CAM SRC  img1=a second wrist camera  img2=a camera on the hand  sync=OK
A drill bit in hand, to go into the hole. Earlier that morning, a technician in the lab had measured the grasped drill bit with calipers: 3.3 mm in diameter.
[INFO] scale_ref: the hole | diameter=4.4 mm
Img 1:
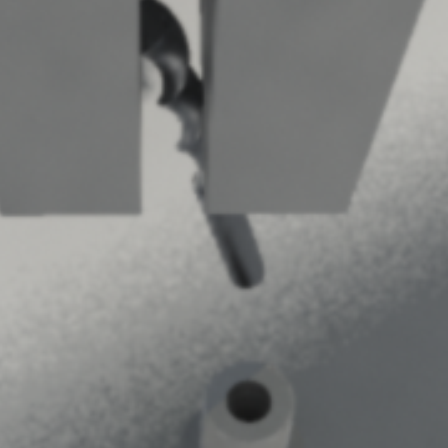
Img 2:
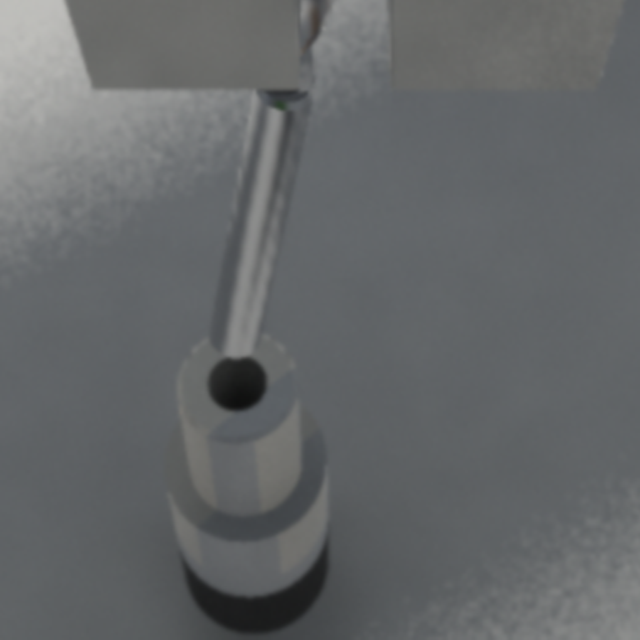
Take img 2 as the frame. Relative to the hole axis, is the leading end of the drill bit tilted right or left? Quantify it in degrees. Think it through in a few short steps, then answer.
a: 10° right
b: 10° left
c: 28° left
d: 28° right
Leading end at [234, 338]
20 mm back along its center line: [276, 129]
If it were straight, that would be at [216, 172]
The difference has a component of 65.0 px right
At about 17.99 px/mm, that's 65.0 / 17.99 = 3.6 mm
Its rear end leans asin(3.6 / 20) = 10° that way, so its leading end points left
Final answer: b

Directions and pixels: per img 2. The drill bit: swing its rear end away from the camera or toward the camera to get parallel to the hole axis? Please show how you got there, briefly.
Leading end at [234, 338]
20 mm back along its center line: [276, 129]
If it were straight, that would be at [216, 172]
The difference has a component of 40.2 px away from the camera
At about 15.29 px/mm, that's 40.2 / 15.29 = 2.6 mm
Its rear end leans asin(2.6 / 20) = 7° that way, so its leading end points toward the camera
Final answer: toward

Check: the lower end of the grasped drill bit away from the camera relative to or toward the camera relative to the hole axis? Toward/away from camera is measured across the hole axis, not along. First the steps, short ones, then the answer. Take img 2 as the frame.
Img 2: leading end at [234, 338], hole at [237, 383]
Img 1: leading end at [247, 271], hole at [248, 401]
Let g be the gap along the axis, d the offset away from img 2's camera, and s the offset to the right in img 2
s ≈ 0.1 mm
In img 2 it looks 2.7 mm out along the axis: 0.43 g + 0.91 d = 2.7
In img 1 it looks 11.3 mm out along the axis: 0.38 g - 0.89 d - 0.27 s = 11.3
Solving: g = 17.4 mm, d = -5.3 mm
Final answer: toward
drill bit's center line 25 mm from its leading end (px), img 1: [210, 175]
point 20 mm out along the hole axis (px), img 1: [260, 314]
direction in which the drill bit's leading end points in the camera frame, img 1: [0.16, 0.30, 0.94]
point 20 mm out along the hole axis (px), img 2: [222, 247]
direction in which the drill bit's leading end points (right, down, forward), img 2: [-0.16, 0.75, 0.64]
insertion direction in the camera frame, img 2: [0.00, 0.65, 0.76]
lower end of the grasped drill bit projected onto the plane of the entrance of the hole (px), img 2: [246, 451]
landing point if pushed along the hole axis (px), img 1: [238, 351]
